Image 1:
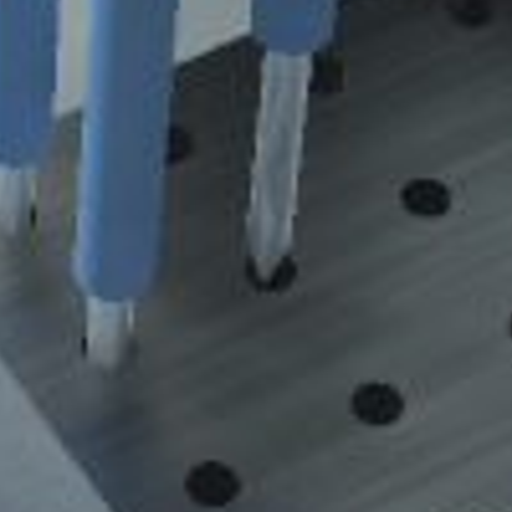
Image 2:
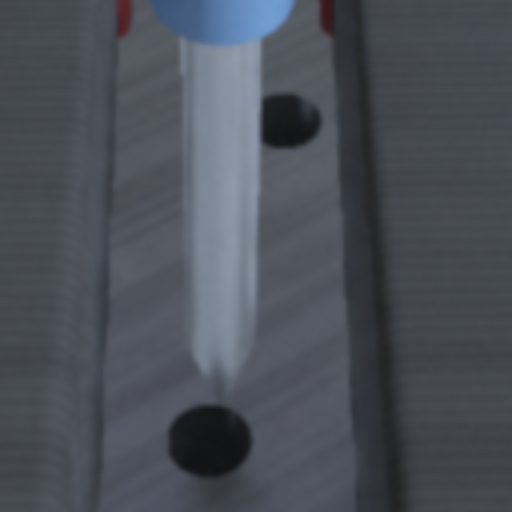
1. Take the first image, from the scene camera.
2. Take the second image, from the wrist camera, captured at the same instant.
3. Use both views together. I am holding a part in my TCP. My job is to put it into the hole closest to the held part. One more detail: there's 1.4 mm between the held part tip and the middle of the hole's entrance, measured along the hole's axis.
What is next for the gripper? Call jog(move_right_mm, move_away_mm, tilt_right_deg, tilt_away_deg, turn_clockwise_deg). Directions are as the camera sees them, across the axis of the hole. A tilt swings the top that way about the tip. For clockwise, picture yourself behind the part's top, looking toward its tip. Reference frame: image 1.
jog(0.6, 2.6, 1, -3, 0)
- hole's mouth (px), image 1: (270, 270)
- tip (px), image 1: (264, 280)
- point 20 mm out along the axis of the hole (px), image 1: (284, 159)
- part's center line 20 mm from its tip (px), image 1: (276, 161)
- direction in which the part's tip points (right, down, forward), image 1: [-0.04, 0.69, 0.73]
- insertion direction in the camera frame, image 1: [-0.04, 0.65, 0.76]
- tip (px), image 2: (220, 398)
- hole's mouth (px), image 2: (209, 440)
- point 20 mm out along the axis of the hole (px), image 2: (206, 247)
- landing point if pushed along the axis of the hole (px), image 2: (220, 410)
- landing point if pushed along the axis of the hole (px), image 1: (263, 287)
